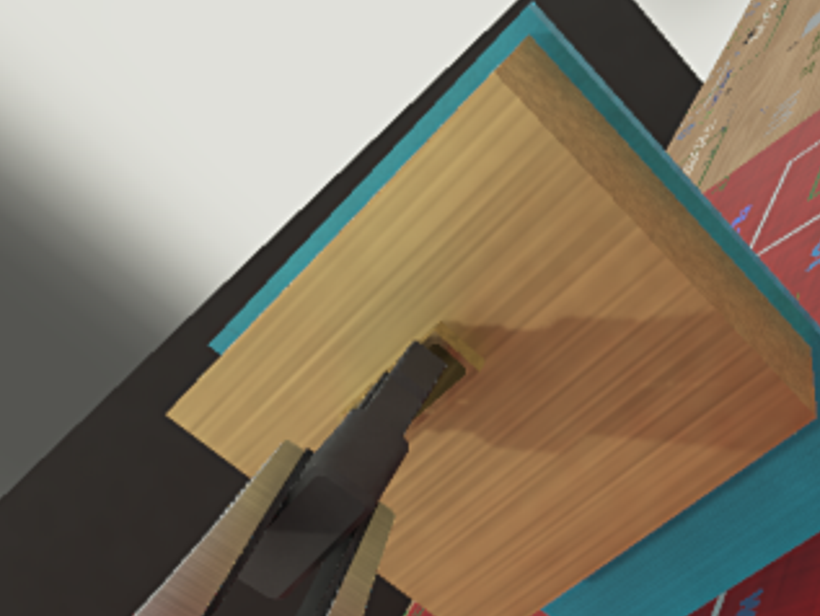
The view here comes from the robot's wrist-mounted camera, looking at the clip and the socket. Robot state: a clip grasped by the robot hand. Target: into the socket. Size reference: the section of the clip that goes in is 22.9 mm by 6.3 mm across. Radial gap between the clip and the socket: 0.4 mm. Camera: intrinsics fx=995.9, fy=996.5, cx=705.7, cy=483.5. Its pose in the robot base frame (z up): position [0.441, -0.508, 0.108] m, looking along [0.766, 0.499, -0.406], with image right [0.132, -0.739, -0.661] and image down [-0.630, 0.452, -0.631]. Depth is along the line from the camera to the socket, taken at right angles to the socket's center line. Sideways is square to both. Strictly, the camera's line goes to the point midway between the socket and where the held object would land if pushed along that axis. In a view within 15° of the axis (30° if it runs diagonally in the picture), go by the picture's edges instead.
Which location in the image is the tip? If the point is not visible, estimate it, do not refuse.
(396, 390)
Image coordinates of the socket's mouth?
(406, 397)
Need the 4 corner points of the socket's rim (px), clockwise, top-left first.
(345, 423), (435, 340), (469, 371), (378, 450)
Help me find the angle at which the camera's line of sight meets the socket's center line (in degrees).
35°
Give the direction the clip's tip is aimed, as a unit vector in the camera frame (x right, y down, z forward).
[0.10, -0.59, 0.80]
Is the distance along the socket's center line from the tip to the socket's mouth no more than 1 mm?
Yes
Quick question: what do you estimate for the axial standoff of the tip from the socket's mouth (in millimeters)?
0.8 mm
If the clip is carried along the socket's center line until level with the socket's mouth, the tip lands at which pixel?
(397, 388)
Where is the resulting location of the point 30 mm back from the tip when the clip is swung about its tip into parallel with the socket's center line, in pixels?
(330, 498)
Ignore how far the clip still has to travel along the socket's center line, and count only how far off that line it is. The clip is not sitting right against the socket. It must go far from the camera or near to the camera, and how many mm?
Far from the camera, by 0.9 mm.
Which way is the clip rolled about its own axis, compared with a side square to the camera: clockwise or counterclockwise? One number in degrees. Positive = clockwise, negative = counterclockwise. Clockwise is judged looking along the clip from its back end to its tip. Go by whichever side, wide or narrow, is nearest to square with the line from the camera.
7
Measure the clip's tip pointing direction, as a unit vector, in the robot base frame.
[1.00, 0.06, -0.02]
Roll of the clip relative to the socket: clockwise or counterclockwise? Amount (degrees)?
Counterclockwise, 5°
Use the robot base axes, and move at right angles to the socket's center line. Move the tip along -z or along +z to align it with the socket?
-z
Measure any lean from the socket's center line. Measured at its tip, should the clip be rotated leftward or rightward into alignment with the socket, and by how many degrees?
Leftward, 2°
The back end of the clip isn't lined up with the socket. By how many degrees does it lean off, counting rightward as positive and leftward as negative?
-2°
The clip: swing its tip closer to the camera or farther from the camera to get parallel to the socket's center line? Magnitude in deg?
Farther, 3°
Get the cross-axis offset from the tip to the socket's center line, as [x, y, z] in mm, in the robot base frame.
[0.0, 0.4, -2.1]
